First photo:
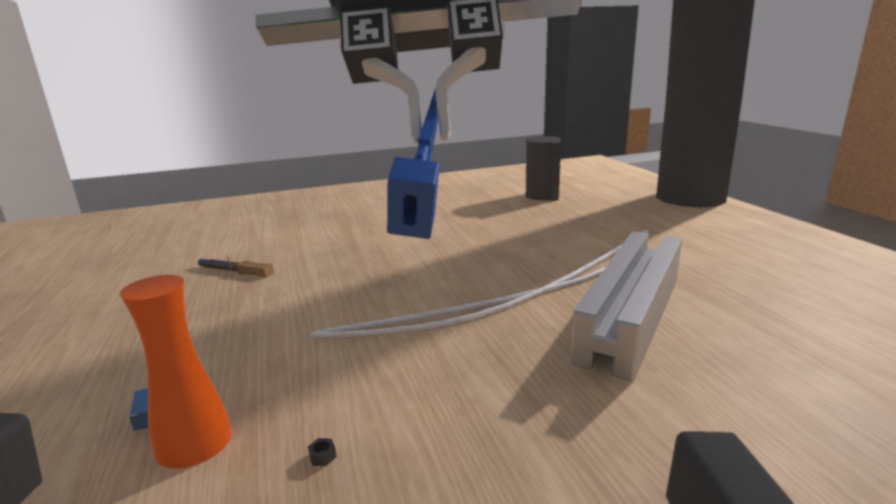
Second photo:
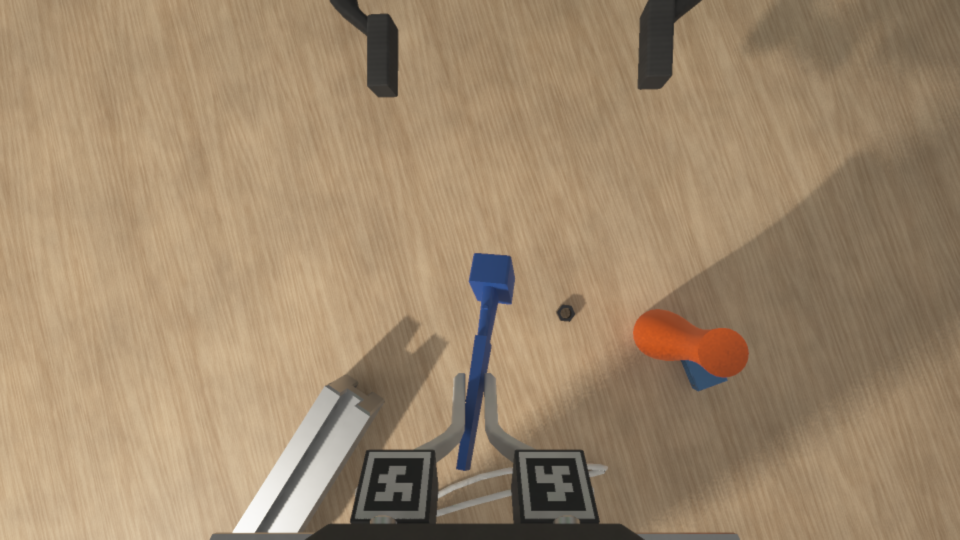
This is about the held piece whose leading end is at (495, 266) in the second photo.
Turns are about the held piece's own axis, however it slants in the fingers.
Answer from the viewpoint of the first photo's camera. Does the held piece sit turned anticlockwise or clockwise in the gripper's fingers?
clockwise

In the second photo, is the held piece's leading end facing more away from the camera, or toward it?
away
